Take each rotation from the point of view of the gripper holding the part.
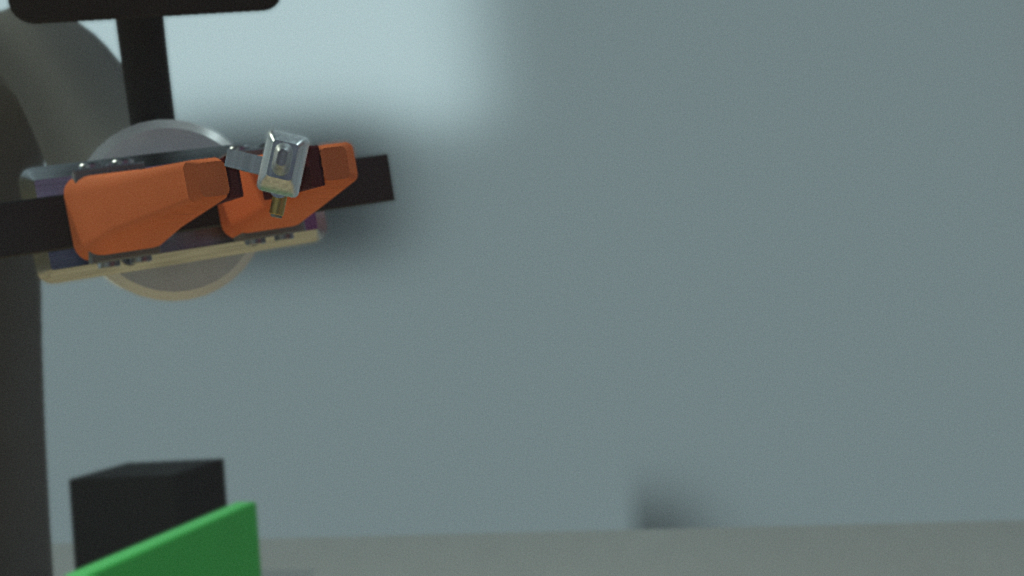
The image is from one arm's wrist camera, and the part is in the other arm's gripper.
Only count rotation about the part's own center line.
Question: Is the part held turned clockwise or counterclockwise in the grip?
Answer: counterclockwise

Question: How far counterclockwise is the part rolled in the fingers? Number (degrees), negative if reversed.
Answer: +22
